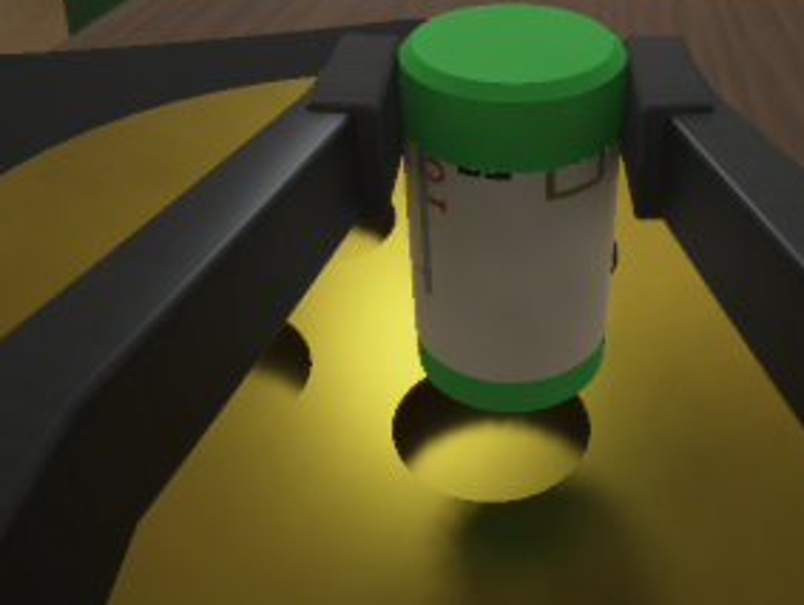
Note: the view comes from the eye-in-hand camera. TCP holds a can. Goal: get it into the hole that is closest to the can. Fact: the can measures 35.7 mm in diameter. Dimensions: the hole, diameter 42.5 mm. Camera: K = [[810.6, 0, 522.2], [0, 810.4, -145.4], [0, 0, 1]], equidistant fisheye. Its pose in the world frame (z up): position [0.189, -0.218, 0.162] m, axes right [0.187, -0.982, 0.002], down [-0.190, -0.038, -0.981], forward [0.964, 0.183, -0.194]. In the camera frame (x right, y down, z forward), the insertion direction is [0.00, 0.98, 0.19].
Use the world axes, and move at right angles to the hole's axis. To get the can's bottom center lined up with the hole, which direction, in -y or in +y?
+y
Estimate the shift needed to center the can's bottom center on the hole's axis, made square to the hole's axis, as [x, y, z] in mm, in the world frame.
[1.2, 4.7, 0.0]
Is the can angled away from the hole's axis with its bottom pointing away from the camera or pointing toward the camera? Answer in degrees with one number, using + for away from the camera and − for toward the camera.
-1
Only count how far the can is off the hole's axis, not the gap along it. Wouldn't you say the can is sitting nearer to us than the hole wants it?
Yes
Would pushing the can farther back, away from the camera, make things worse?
No
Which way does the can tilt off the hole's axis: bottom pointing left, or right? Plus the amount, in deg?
Left, 1°
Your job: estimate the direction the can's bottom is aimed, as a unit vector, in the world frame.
[-0.02, 0.00, -1.00]
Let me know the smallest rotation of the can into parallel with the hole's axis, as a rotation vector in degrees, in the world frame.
[0, -1, 0]
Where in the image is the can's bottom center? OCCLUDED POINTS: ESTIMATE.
(510, 352)
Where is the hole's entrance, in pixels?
(490, 425)
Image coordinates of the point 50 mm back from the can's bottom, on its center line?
(511, 139)
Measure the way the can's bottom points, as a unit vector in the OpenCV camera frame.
[-0.01, 0.99, 0.17]
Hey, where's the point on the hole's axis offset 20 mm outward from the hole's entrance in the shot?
(488, 366)
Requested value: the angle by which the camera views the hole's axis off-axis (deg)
39°
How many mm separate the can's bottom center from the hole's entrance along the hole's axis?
26.5 mm
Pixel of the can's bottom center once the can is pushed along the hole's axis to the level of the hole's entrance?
(511, 432)
